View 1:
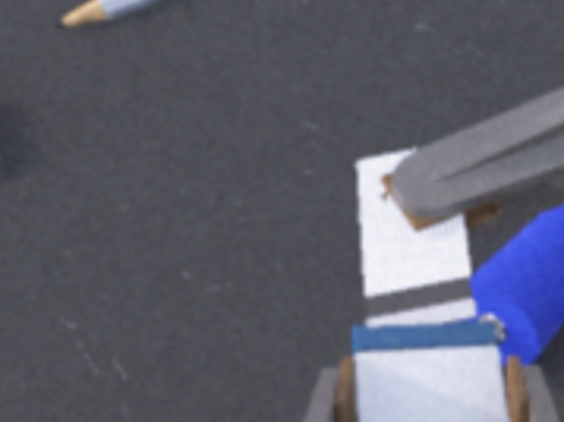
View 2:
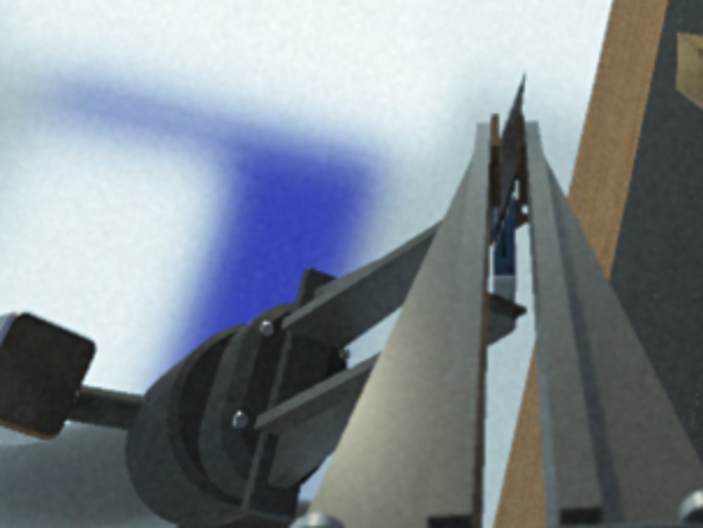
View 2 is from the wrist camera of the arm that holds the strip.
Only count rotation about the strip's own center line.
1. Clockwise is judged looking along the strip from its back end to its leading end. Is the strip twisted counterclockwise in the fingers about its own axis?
no

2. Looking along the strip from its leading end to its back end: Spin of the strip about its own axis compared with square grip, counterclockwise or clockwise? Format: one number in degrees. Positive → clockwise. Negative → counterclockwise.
-16

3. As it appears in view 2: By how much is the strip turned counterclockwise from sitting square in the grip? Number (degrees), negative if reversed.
-16

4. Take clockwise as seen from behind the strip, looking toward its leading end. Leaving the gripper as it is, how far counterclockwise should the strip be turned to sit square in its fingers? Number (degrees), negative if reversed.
16
